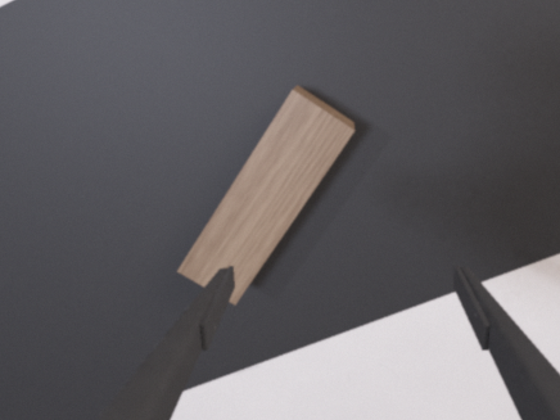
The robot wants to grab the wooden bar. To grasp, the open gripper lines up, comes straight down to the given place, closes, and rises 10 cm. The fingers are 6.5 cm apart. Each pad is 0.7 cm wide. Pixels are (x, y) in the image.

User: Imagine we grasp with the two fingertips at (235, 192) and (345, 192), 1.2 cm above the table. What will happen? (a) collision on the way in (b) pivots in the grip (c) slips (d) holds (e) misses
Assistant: a
